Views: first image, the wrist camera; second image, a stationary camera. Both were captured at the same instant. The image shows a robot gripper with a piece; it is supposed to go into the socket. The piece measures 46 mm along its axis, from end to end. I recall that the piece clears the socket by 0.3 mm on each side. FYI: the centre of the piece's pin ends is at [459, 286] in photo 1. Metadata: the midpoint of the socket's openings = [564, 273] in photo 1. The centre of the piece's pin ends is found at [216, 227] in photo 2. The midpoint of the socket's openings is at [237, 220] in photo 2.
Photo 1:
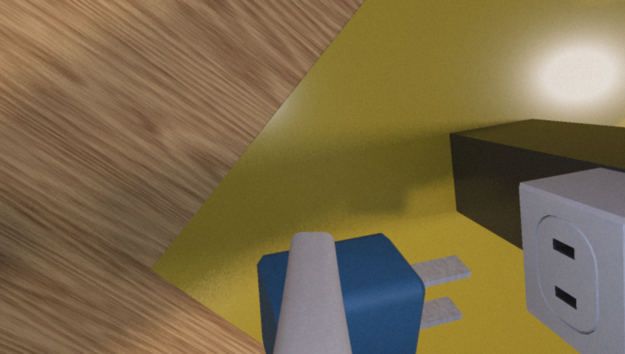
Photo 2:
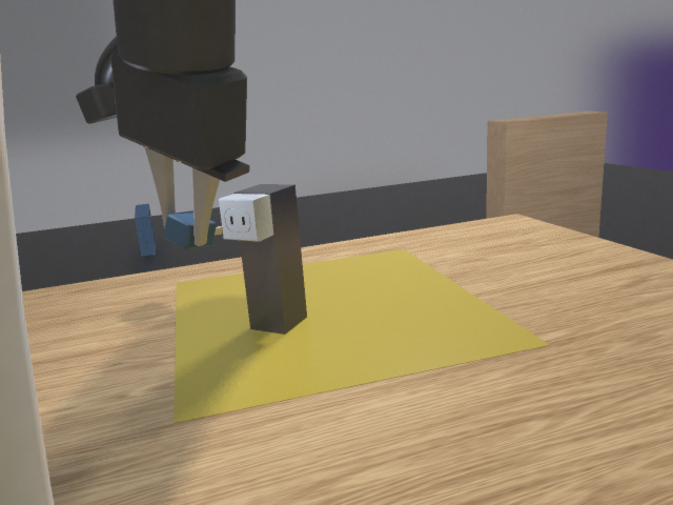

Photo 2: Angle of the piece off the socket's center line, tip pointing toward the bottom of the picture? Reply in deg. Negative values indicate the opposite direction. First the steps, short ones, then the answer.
Tip at [216, 227]
30 mm back along its center line: [190, 230]
If it were straight, that would be at [193, 236]
The difference has a component of 6.9 px toward the top of the picture
At about 1.26 px/mm, that's 6.9 / 1.26 = 5.5 mm
Its rear end leans asin(5.5 / 30) = 11° that way, so its tip points toward the bottom of the picture
=> 11

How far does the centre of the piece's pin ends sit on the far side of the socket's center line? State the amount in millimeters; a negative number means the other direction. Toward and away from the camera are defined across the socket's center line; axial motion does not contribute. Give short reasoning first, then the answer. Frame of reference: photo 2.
Photo 2: tip at [216, 227], socket at [237, 220]
Photo 1: tip at [459, 286], socket at [564, 273]
Let g be the gap along the axis, d the offset away from photo 2's camera, and s the offset downward in photo 2
s ≈ -1.0 mm
In photo 2 it looks 18.3 mm out along the axis: 0.63 g + 0.77 d = 18.3
In photo 1 it looks 22.0 mm out along the axis: 0.86 g - 0.09 d + 0.51 s = 22.0
Solving: g = 26.4 mm, d = 2.2 mm
=> 2.2

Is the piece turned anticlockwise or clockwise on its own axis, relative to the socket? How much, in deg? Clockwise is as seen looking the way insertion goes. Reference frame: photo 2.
18 deg clockwise

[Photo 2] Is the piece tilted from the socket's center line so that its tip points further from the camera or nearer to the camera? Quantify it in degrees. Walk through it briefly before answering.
Tip at [216, 227]
30 mm back along its center line: [190, 230]
If it were straight, that would be at [193, 236]
The difference has a component of 0.1 px further from the camera
At about 0.93 px/mm, that's 0.1 / 0.93 = 0.1 mm
Its rear end leans asin(0.1 / 30) = 0° that way
=> 0 deg
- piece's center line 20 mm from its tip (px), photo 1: [382, 305]
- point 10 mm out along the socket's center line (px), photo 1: [525, 281]
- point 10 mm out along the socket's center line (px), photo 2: [230, 223]
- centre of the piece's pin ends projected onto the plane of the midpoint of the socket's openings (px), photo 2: [235, 220]
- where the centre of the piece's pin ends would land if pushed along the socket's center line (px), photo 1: [564, 265]

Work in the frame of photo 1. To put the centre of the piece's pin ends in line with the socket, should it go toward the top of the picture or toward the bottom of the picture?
down

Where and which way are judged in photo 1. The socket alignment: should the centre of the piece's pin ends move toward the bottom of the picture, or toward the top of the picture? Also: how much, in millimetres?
1.8 mm down

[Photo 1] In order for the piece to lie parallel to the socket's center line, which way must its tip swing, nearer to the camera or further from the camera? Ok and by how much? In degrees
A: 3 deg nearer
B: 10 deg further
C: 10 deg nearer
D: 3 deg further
C

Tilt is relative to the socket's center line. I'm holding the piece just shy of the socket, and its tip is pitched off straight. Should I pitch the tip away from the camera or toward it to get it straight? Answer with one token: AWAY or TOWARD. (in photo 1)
TOWARD
